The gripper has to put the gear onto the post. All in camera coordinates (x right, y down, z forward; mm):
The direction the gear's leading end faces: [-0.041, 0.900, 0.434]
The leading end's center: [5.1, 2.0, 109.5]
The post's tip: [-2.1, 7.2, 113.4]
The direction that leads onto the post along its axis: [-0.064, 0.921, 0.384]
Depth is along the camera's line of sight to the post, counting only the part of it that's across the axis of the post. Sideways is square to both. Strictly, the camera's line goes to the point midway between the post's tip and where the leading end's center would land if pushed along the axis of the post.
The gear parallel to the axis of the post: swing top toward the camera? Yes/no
No
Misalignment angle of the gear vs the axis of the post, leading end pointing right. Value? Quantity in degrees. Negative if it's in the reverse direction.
1
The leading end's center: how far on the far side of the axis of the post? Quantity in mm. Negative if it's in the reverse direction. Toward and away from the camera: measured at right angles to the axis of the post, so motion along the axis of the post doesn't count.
-1
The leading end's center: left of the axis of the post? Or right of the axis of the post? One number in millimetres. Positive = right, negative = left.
7
